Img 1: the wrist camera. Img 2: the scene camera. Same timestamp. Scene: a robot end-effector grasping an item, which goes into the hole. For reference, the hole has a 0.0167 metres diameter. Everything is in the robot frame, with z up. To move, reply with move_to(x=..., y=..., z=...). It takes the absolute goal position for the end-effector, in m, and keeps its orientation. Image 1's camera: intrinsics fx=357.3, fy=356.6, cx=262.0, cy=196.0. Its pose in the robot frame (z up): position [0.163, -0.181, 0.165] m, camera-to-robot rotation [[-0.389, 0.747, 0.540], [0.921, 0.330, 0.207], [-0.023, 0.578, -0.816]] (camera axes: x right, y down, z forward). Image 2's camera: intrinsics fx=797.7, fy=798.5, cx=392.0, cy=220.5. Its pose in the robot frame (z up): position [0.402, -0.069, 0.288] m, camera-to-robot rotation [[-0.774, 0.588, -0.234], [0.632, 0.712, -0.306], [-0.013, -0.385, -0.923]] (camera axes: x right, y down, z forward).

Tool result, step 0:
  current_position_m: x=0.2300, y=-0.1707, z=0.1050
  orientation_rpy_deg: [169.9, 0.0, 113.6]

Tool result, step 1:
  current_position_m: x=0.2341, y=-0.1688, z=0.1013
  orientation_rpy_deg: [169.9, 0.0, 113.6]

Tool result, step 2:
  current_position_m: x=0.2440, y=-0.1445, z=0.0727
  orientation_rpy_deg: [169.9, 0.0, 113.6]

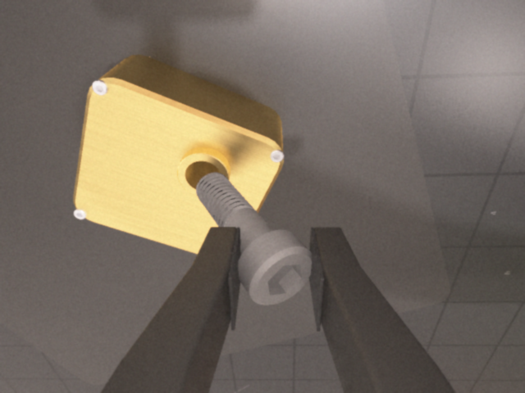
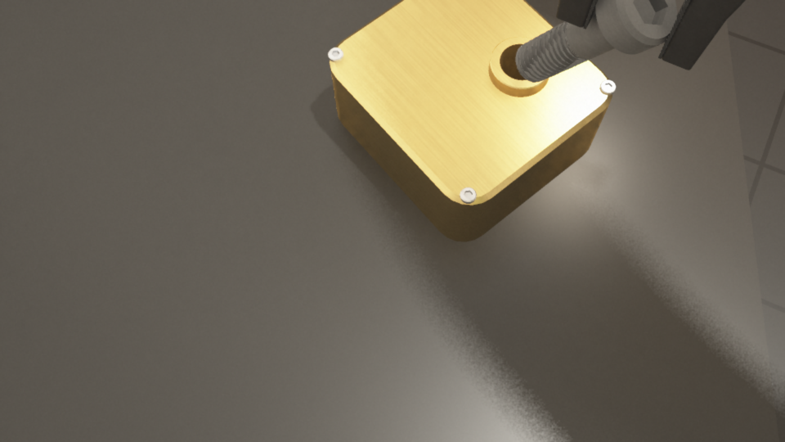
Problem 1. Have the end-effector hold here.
move_to(x=0.2440, y=-0.1445, z=0.0727)

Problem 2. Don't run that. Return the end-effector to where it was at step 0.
move_to(x=0.2300, y=-0.1707, z=0.1050)

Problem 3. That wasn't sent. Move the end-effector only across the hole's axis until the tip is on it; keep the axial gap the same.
move_to(x=0.2438, y=-0.1495, z=0.0727)
